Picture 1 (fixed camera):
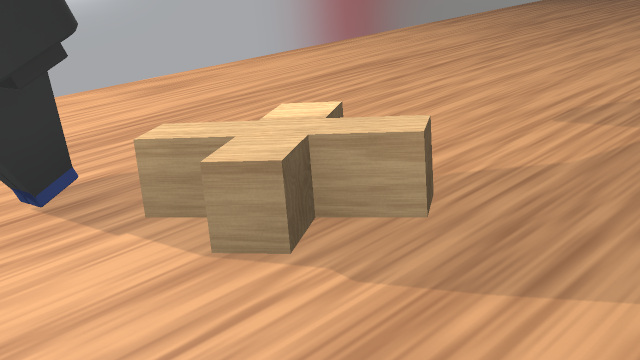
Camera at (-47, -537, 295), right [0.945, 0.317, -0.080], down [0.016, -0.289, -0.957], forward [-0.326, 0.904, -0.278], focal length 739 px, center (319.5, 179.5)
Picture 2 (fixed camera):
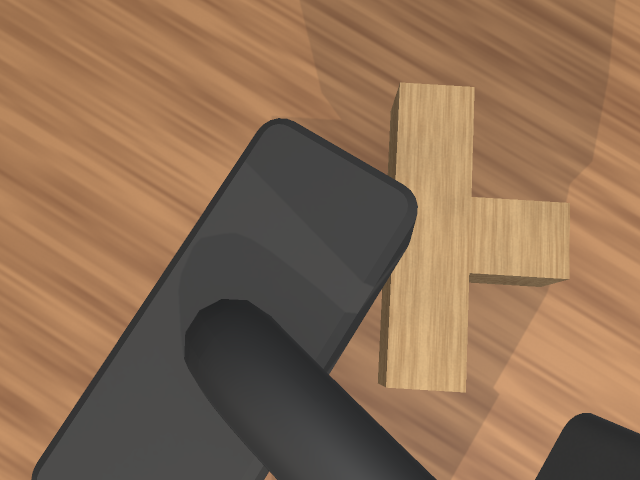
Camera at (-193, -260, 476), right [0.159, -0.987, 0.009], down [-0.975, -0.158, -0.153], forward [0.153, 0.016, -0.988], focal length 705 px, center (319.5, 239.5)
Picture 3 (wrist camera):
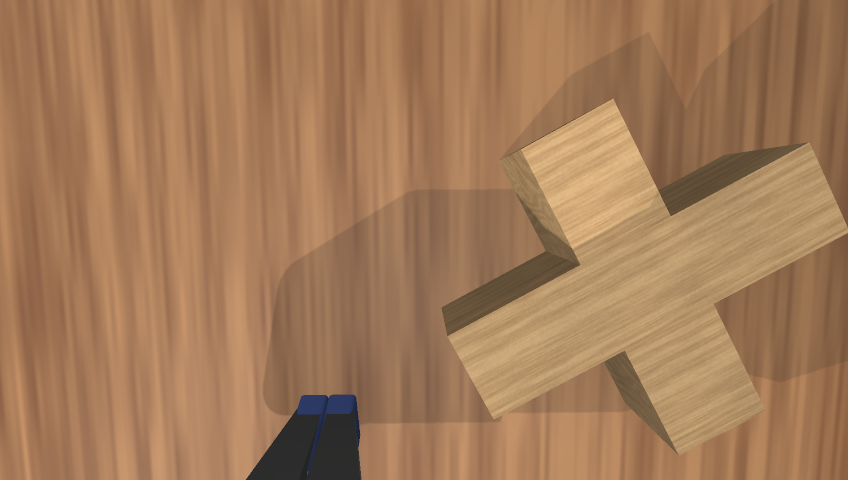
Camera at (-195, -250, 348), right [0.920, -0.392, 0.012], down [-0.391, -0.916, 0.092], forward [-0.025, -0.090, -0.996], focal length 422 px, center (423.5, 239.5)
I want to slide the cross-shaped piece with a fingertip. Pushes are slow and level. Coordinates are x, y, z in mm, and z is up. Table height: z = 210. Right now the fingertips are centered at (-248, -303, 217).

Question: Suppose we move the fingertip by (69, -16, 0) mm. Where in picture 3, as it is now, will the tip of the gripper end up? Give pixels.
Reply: (548, 378)

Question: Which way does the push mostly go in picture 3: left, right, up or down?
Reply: right

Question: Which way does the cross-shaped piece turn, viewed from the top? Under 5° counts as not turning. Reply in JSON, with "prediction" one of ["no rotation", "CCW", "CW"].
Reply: {"prediction": "CCW"}
